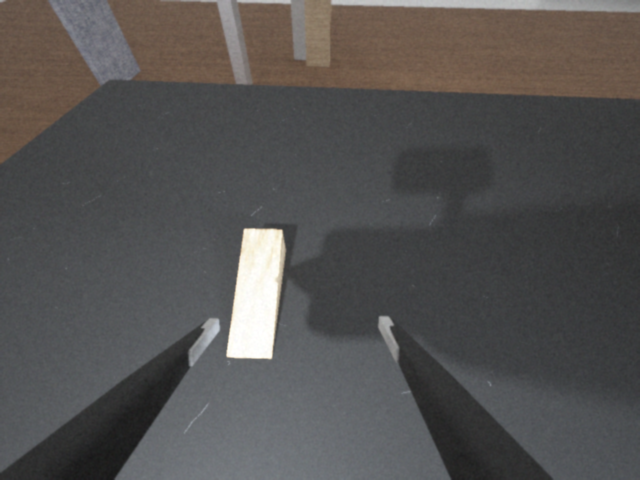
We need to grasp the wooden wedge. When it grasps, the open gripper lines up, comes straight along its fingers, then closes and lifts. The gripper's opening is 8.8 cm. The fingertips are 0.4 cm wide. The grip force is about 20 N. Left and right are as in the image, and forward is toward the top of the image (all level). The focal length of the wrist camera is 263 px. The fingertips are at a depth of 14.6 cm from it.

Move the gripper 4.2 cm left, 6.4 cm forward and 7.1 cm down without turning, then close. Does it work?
Yes
